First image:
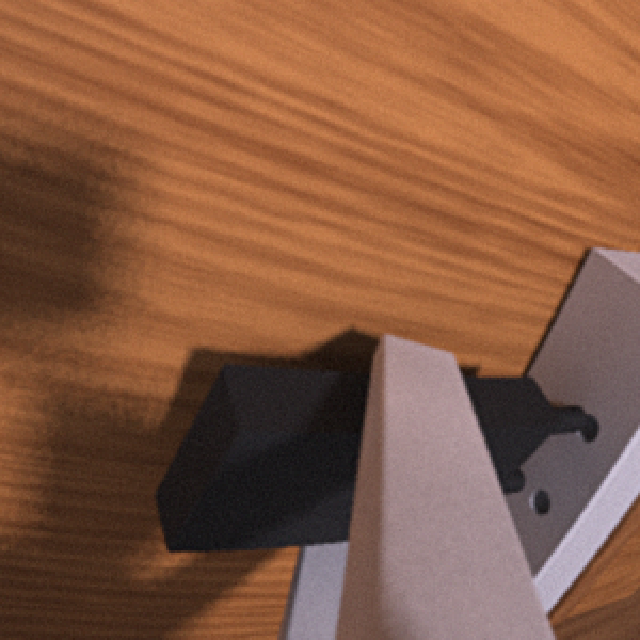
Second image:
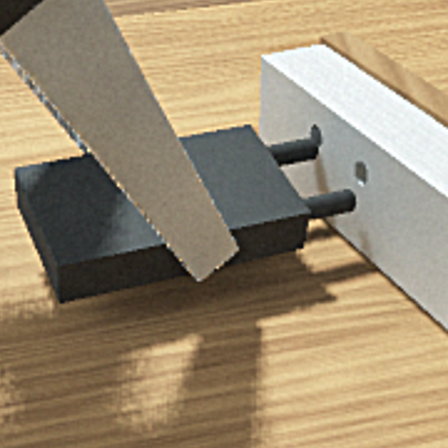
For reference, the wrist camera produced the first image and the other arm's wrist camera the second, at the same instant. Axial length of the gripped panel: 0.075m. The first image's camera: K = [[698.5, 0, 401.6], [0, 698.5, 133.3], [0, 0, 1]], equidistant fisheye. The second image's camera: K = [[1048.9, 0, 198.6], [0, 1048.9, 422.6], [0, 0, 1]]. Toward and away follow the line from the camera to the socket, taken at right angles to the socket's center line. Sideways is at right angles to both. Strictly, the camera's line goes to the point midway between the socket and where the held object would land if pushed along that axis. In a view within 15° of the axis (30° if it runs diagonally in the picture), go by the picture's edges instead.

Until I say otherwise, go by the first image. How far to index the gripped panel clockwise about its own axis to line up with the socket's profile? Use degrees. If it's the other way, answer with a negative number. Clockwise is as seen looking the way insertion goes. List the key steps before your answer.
Across its leading end, its midline runs from (540, 440) to (553, 460)
Matched to the socket, that would run from (539, 442) to (554, 459)
So it's rolled about 11° clockwise
So: -11

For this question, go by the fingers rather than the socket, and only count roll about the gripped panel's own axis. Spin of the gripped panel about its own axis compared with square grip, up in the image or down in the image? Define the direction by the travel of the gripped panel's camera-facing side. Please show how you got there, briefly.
Across its leading end, its midline runs from (540, 440) to (553, 460)
Square in the fingers, that would run from (539, 442) to (554, 459)
So it's rolled about 11° down in the image
So: Down

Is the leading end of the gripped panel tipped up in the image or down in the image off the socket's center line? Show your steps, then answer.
Leading end at (546, 450)
50 mm back along its center line: (338, 467)
If it were straight, that would be at (333, 478)
The difference has a component of 10.0 px up in the image
At about 6.03 px/mm, that's 10.0 / 6.03 = 1.7 mm
Its back end leans asin(1.7 / 50) = 2° that way, so its leading end points down in the image
So: Down

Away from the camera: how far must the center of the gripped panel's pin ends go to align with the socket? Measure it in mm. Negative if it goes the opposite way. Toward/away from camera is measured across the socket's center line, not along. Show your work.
The first image: leading end at (546, 450), socket at (563, 466)
The second image: leading end at (332, 173), socket at (337, 154)
Let g be the gap along the axis, d the offset away from the first image's camera, and s the offset downward in the first image
s ≈ -4.0 mm
In the first image it looks 2.8 mm out along the axis: 0.67 g + 0.74 d + 0.02 s = 2.8
In the second image it looks 2.1 mm out along the axis: 0.87 g - 0.16 d - 0.46 s = 2.1
Solving: g = 0.9 mm, d = 3.1 mm
So: -3.1

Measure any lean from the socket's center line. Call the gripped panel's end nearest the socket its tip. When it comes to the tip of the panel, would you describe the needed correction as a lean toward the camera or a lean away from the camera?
Toward
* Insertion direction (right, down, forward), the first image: [0.81, 0.19, 0.56]
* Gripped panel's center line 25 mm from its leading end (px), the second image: (239, 192)
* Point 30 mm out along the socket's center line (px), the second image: (226, 180)
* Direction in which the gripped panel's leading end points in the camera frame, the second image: [0.93, -0.25, 0.28]
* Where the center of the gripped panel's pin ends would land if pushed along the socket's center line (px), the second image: (335, 172)
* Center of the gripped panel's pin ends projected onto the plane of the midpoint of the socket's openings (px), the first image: (549, 450)

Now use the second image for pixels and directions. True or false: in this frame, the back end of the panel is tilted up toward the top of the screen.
True

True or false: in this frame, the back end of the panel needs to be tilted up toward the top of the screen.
False
